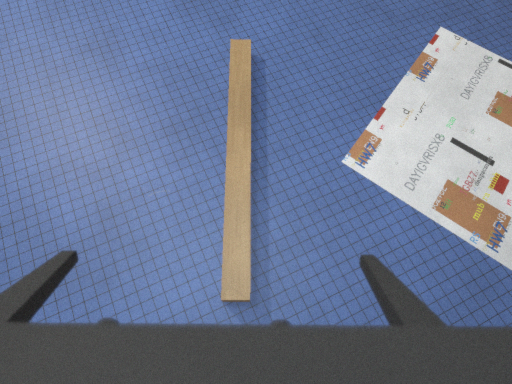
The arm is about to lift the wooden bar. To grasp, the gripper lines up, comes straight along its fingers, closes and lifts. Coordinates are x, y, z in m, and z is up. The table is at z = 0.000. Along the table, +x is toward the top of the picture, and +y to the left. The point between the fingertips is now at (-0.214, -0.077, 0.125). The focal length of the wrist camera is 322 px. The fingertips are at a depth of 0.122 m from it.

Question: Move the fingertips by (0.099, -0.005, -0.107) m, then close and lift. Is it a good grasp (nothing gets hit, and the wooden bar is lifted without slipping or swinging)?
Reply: Yes

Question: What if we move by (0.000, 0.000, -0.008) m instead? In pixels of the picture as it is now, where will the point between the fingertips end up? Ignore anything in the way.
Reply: (221, 260)

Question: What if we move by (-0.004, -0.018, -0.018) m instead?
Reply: (264, 273)

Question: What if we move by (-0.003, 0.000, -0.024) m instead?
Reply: (223, 273)

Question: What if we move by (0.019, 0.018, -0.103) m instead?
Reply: (205, 259)

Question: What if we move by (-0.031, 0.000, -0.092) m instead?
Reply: (229, 338)

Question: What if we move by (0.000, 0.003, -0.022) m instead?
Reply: (216, 266)

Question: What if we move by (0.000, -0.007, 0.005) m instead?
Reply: (239, 254)
